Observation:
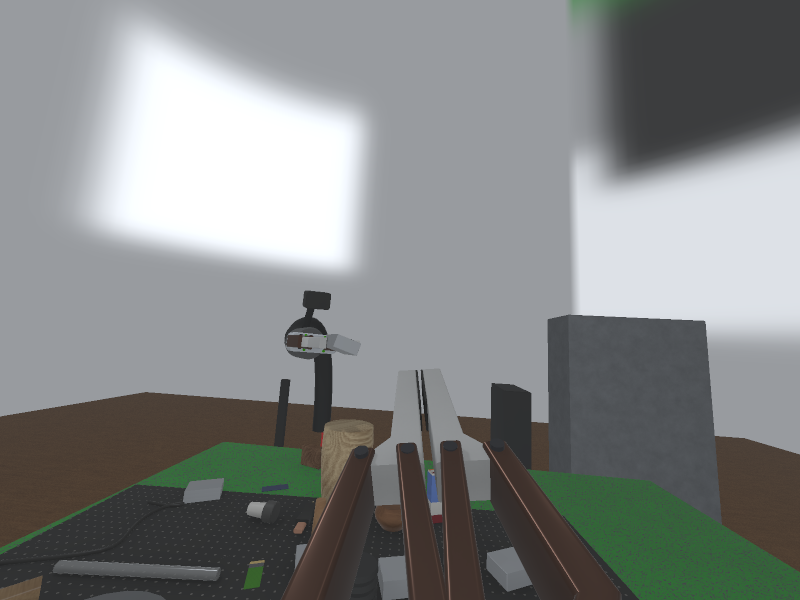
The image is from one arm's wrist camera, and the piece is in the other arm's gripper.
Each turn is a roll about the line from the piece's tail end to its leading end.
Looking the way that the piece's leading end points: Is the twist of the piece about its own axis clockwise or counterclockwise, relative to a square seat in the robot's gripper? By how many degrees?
Counterclockwise, 16°
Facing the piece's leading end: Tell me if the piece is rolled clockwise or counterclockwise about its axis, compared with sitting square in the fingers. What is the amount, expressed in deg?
Clockwise, 16°
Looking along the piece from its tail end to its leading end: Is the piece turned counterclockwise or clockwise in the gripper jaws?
Counterclockwise
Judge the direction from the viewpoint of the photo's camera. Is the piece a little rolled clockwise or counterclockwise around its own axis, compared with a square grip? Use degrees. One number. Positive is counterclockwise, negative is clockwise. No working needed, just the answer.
-16
